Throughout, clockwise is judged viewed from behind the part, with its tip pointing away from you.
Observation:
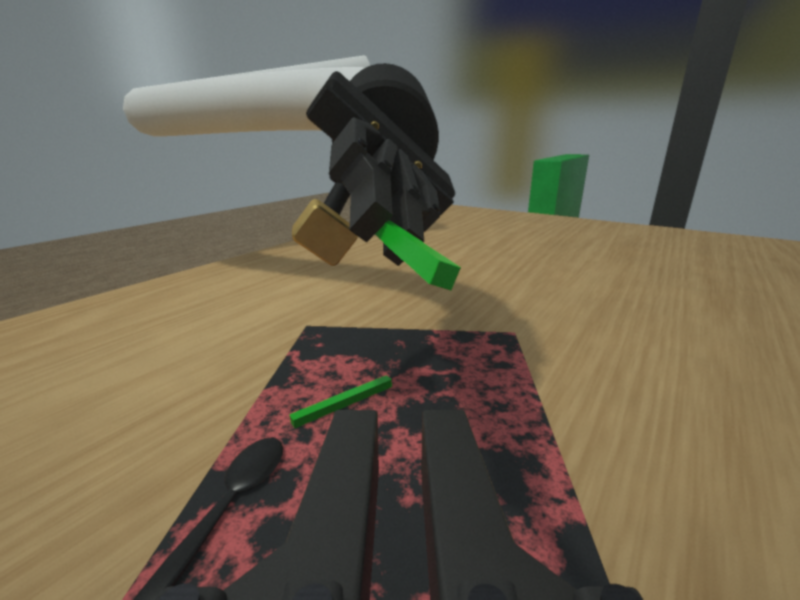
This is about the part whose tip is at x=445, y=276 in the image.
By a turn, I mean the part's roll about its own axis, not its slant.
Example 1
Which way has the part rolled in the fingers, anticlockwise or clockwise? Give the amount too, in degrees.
Clockwise, 18°
